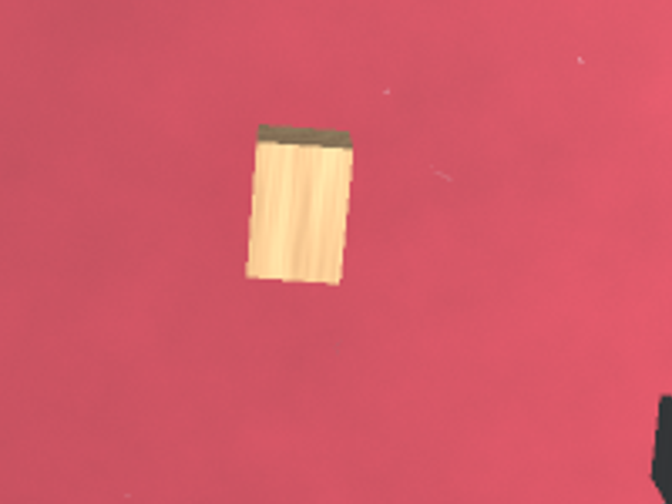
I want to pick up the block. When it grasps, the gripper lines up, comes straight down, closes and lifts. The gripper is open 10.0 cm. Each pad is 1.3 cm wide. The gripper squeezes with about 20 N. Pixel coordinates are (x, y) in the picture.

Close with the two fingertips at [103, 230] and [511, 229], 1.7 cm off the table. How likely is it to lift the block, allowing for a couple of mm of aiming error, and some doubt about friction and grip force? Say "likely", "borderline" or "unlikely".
borderline
